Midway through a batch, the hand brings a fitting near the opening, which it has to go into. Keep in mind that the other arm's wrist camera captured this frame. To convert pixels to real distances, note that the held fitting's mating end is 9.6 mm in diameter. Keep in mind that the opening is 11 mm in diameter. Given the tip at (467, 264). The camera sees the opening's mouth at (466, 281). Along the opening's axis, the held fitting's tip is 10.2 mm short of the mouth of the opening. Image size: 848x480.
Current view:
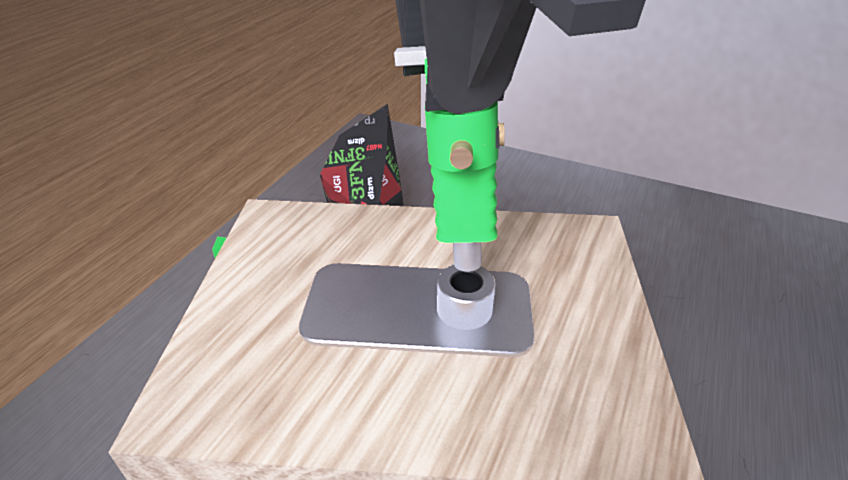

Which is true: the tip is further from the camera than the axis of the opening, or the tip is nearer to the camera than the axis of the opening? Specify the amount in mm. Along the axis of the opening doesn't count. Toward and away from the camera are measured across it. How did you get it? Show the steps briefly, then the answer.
Tip at (467, 264), opening at (466, 281)
Gap along the axis ≈ 10.2 mm
Pushed straight in, it lands at (466, 285)
Its miss has a component of 4.3 px nearer to the camera
Scale that way ≈ 1.94 px/mm
Offset = 4.3 / 1.94 = 2.2 mm
Answer: Nearer, 2.2 mm
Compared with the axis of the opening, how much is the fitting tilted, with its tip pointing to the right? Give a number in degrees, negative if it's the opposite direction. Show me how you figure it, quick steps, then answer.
Tip at (467, 264)
50 mm back along its center line: (461, 122)
If it were straight, that would be at (477, 133)
The difference has a component of 16.5 px to the left
At about 3.43 px/mm, that's 16.5 / 3.43 = 4.8 mm
Its back end leans asin(4.8 / 50) = 6° that way, so its tip points to the right
Answer: 6
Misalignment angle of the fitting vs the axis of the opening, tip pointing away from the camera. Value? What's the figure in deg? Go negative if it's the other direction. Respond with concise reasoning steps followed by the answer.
If it were straight, the fitting would be seen about 48° from end-on
It's seen about 58° from end-on
Its back end leans 58 - 48 = 10° further from the camera, so its tip points nearer to the camera
Answer: -10
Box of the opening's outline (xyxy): [451, 270, 481, 292]
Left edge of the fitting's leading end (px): (454, 264)
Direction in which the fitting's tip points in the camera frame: [0.08, 0.87, 0.49]
